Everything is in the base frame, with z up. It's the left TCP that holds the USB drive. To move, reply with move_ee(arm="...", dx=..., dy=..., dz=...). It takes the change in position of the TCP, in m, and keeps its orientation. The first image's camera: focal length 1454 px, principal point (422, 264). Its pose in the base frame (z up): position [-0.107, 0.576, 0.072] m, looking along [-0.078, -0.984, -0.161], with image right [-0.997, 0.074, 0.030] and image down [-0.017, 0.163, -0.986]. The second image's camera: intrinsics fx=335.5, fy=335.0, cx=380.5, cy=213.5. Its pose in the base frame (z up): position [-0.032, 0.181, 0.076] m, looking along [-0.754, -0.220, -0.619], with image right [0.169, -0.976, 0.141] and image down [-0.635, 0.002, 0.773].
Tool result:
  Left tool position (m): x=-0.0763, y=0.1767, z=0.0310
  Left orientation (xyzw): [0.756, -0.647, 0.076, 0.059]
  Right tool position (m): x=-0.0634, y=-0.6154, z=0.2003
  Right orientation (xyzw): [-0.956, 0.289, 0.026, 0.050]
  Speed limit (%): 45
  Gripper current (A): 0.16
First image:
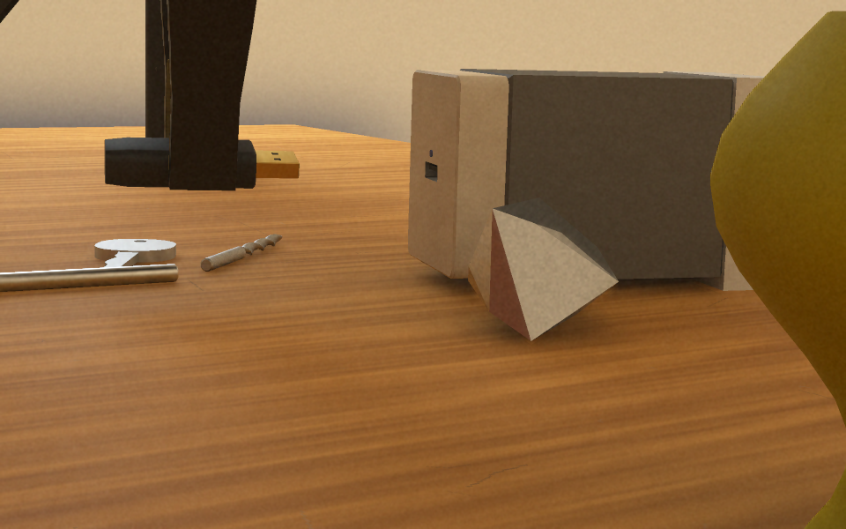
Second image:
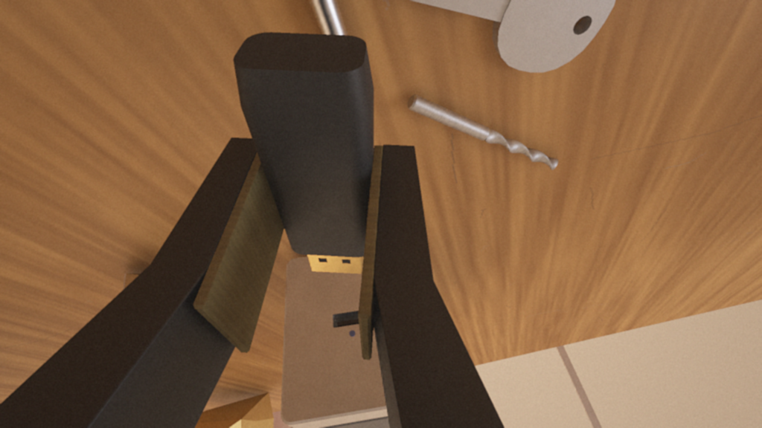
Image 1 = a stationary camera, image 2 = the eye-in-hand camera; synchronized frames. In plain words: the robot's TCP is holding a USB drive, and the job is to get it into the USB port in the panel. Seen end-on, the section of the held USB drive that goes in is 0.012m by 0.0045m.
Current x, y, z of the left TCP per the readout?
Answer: x=-0.0763, y=0.1767, z=0.0310
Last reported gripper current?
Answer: 0.16 A
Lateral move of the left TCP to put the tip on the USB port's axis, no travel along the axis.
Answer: move_ee(arm="left", dx=-0.0002, dy=0.0009, dz=-0.0018)
